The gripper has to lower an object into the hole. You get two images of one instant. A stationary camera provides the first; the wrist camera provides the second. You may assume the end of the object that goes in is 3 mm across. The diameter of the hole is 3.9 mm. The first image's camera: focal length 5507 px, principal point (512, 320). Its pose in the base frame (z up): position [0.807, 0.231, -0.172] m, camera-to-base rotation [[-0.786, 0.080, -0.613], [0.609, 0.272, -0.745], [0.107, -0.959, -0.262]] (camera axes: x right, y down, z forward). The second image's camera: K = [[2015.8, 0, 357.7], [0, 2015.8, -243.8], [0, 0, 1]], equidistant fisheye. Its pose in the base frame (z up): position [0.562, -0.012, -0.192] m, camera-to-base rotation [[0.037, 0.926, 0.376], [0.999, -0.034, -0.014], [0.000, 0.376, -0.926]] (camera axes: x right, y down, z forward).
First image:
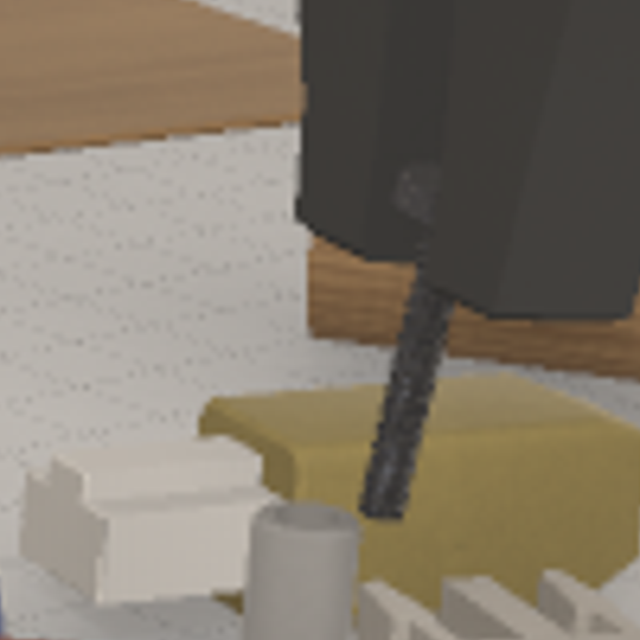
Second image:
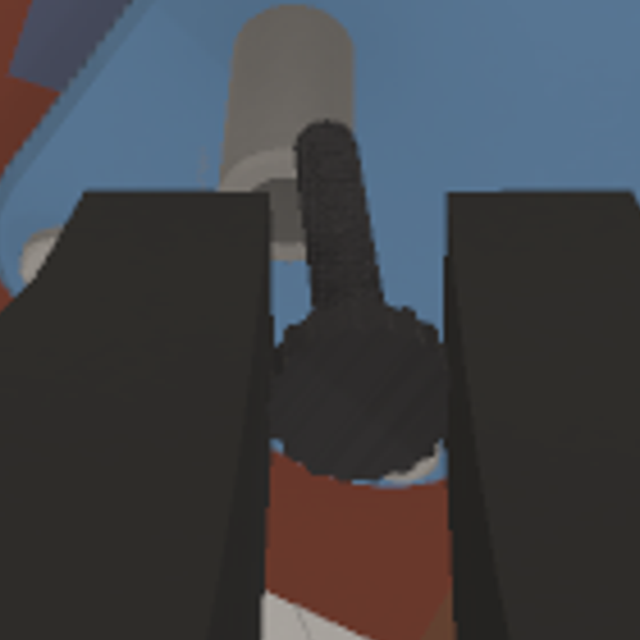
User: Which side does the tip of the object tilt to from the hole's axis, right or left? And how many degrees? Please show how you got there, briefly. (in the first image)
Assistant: Tip at (379, 514)
10 mm back along its center line: (417, 357)
If it were straight, that would be at (396, 354)
The difference has a component of 20.9 px right
At about 16.91 px/mm, that's 20.9 / 16.91 = 1.2 mm
Its back end leans asin(1.2 / 10) = 7° that way, so its tip points left
=> 7° left

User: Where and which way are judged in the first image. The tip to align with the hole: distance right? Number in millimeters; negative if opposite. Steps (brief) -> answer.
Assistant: Tip at (379, 514), hole at (307, 515)
Gap along the axis ≈ 0.3 mm
Pushed straight in, it lands at (379, 519)
Its miss has a component of 72.0 px right
Scale that way ≈ 16.8 px/mm
Offset = 72.0 / 16.8 = 4.3 mm
=> -4.3

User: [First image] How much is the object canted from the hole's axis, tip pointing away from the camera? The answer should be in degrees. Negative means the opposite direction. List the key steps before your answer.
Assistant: If it were straight, the object would be seen about 73° from end-on
It's seen about 72° from end-on
Its back end leans 73 - 72 = 1° towards the camera, so its tip points away from the camera
=> 1

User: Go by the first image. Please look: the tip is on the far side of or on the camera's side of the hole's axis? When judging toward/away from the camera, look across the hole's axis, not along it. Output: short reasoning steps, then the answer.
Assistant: The first image: tip at (379, 514), hole at (307, 515)
The second image: tip at (325, 146), hole at (285, 211)
Let g be the gap along the axis, d the offset away from the first image's camera, and s the offset to the right in the first image
s ≈ 4.3 mm
In the first image it looks 0.5 mm out along the axis: 0.95 g + 0.3 d = 0.5
In the second image it looks 1.7 mm across the axis (right is positive): -0.85 d + 0.53 s = 1.7
Solving: g = 0.3 mm, d = 0.7 mm
=> far side

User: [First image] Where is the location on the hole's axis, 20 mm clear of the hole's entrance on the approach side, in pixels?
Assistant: (340, 191)

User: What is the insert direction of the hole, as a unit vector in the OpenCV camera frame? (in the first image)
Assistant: [-0.11, 0.96, 0.26]

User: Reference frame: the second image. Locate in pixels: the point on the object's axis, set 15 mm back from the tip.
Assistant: (350, 321)

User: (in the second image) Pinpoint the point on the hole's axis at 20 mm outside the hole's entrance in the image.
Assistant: (270, 500)

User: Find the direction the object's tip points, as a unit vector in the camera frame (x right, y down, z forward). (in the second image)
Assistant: [-0.08, -0.29, 0.95]

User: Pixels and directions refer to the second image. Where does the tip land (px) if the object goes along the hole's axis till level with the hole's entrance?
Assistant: (325, 142)
